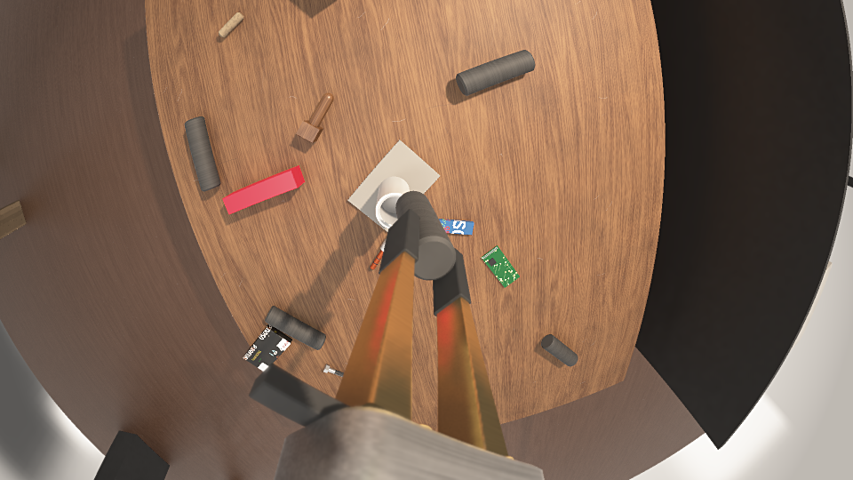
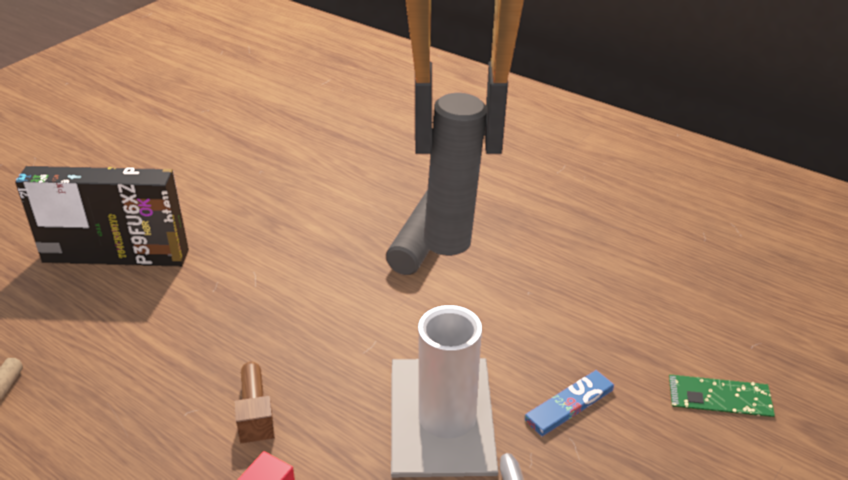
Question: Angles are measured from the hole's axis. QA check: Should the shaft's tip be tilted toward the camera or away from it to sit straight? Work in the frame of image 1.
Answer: The tip should be tilted 2° away from the camera.

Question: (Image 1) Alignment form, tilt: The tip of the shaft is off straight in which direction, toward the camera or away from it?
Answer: The tip is off straight by 2° toward the camera.

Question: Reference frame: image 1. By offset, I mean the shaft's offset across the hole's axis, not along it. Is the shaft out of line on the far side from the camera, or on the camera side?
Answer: On the camera side, 15.8 mm.

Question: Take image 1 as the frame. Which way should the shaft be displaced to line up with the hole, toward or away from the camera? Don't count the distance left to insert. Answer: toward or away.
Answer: away

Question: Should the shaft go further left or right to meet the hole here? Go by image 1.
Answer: left

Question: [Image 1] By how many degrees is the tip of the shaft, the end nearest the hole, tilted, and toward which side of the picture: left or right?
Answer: 3° to the left

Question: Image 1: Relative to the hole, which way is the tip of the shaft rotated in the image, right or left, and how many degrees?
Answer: Left, 3 degrees
